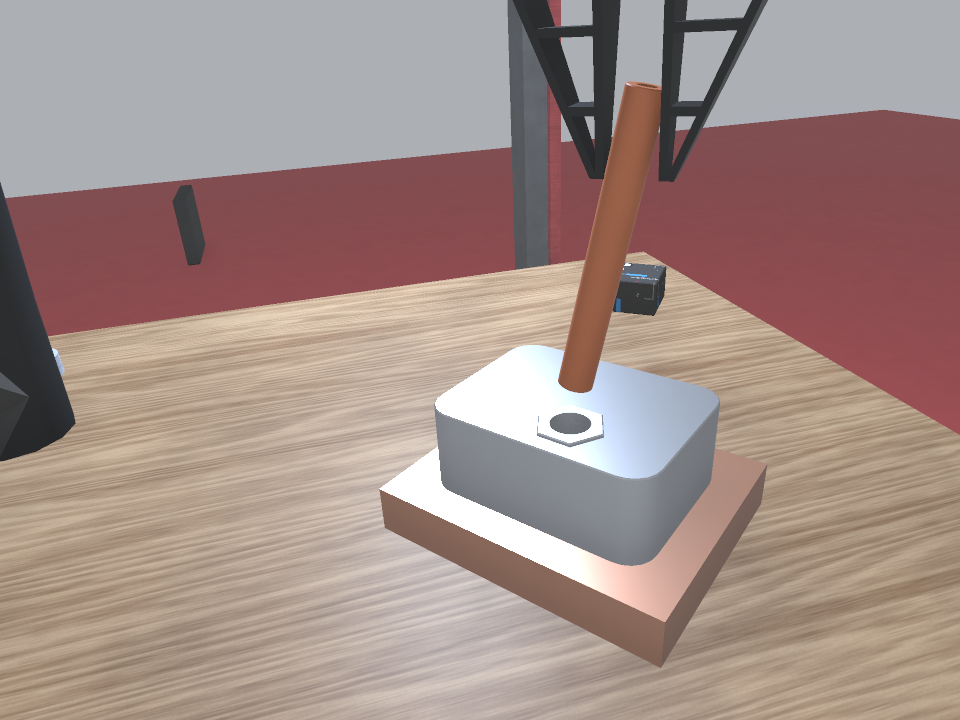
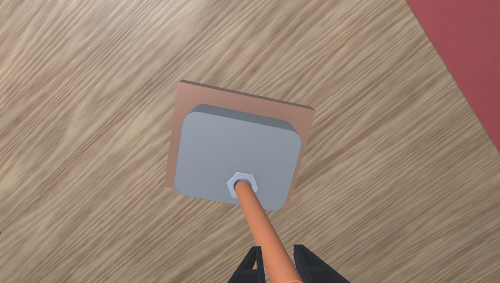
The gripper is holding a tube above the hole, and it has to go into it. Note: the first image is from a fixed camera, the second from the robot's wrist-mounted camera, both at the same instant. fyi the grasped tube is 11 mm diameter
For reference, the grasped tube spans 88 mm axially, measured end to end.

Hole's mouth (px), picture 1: [570, 423]
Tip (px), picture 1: [575, 383]
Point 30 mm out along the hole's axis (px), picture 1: [570, 336]
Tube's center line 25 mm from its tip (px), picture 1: [592, 311]
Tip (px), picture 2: [242, 188]
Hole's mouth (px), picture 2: [242, 186]
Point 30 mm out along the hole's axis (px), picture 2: [243, 209]
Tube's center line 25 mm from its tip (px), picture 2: [251, 207]
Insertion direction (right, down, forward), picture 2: [-0.03, -0.30, 0.95]
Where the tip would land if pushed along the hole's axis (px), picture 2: [242, 180]
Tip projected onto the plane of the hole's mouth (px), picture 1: [574, 416]

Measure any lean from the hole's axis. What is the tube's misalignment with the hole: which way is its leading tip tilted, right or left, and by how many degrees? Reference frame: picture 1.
Left, 11.1 degrees

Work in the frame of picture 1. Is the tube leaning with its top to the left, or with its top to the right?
Top to the right

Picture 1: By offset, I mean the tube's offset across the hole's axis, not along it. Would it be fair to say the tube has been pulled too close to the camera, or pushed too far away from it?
pushed

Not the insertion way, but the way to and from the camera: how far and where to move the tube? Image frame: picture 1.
4.4 mm closer to the camera

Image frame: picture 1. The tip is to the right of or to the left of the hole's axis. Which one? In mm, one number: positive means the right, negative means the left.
1.4

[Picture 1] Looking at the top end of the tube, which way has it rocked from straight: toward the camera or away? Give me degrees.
Toward the camera, 2.3°

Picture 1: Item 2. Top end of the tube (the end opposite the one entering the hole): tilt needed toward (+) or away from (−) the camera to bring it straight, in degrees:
-2.3°
